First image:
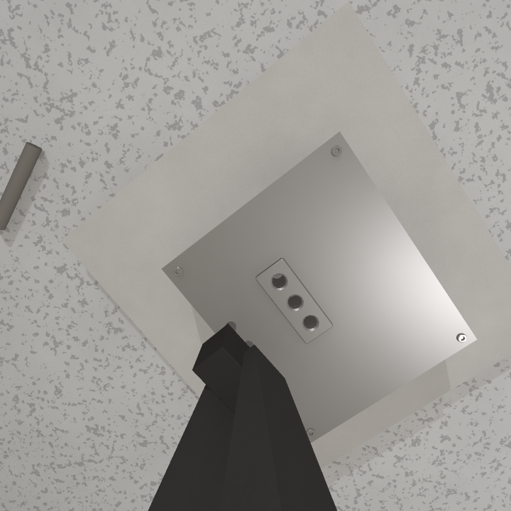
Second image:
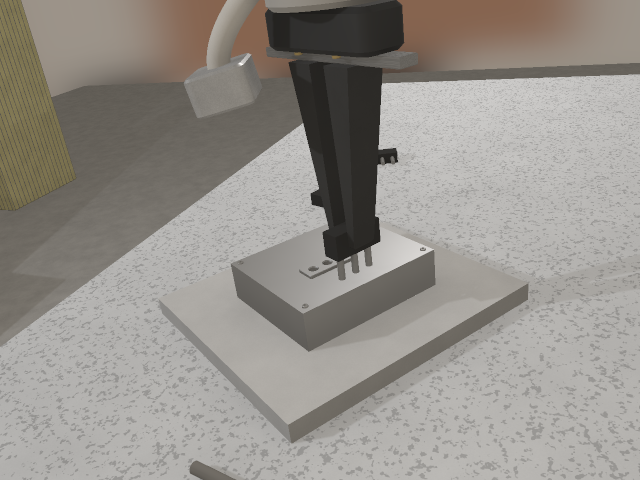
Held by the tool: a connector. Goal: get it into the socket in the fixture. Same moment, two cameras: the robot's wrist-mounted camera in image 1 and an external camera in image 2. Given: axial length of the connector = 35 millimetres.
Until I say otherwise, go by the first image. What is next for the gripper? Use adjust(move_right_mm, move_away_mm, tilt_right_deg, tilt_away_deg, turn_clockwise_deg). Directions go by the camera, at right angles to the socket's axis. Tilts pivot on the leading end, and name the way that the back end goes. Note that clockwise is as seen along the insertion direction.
adjust(22.9, -17.1, 0, 0, 3)

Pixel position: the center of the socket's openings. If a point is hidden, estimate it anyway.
(295, 302)

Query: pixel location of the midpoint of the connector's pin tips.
(248, 345)

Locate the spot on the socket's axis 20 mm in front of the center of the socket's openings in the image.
(301, 321)

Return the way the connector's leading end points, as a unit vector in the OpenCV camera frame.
[0.01, -0.18, 0.98]

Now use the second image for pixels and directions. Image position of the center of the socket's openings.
(327, 262)

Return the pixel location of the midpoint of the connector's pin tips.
(355, 271)

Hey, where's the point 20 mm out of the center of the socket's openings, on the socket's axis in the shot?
(324, 236)

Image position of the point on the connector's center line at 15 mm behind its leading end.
(353, 251)

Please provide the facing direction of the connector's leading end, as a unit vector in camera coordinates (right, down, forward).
[0.12, 0.89, 0.44]

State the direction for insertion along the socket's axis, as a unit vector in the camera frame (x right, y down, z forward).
[0.12, 0.89, 0.44]

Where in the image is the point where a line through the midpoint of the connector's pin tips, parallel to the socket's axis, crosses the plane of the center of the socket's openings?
(356, 274)

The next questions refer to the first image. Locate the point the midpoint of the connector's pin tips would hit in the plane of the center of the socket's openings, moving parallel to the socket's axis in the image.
(248, 343)

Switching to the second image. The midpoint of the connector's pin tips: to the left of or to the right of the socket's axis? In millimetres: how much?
right, 19 mm

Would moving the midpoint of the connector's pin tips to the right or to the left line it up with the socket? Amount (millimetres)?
left, 19 mm
